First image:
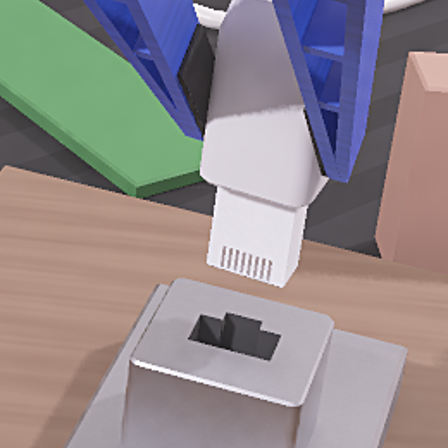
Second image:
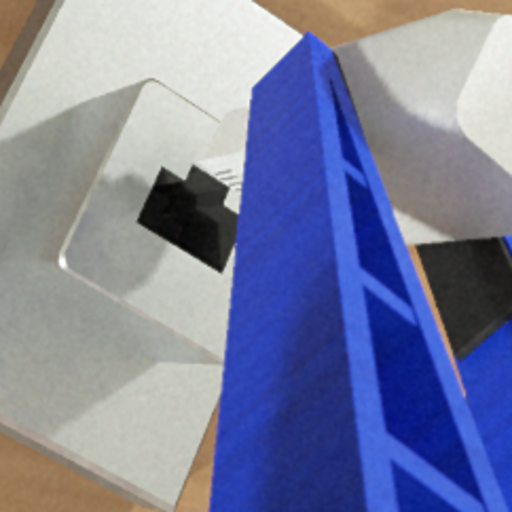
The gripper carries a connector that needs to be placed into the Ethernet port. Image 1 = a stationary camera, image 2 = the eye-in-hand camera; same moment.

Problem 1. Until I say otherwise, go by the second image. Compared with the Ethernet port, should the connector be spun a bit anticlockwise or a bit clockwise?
anticlockwise
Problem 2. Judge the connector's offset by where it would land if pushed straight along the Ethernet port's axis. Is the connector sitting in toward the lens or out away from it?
out
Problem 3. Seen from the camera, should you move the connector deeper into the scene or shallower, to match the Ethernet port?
Shallower
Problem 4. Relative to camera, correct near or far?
Near
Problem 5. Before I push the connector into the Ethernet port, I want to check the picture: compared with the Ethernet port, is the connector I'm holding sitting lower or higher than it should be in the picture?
higher
